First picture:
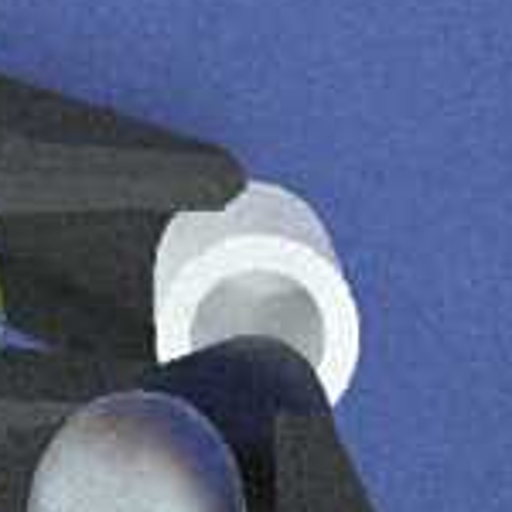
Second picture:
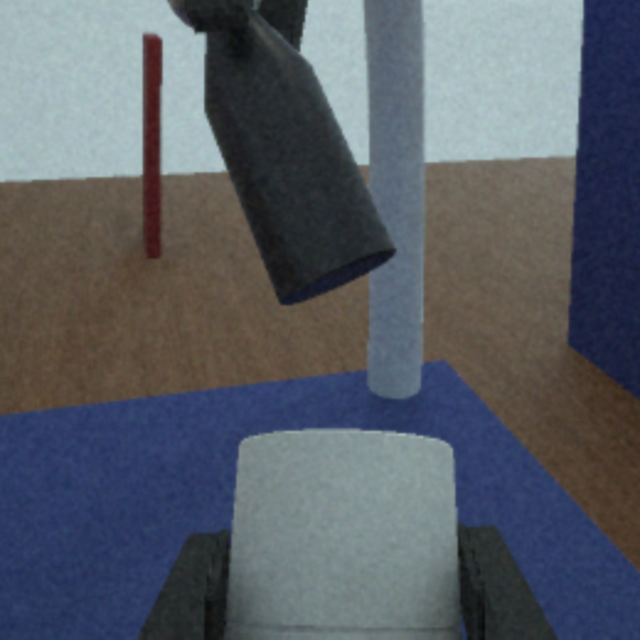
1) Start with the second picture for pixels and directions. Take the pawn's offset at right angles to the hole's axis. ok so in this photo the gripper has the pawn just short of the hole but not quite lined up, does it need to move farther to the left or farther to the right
farther to the right
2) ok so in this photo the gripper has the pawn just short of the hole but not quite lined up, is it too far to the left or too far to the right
too far to the left
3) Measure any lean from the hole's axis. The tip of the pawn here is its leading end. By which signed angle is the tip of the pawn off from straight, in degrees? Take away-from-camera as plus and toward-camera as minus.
+10.5°
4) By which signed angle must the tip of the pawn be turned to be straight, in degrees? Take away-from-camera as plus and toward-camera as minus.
-10.5°
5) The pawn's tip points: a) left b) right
b
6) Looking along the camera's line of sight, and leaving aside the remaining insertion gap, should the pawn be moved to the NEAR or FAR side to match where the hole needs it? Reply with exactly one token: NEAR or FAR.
FAR
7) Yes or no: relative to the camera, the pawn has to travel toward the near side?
No
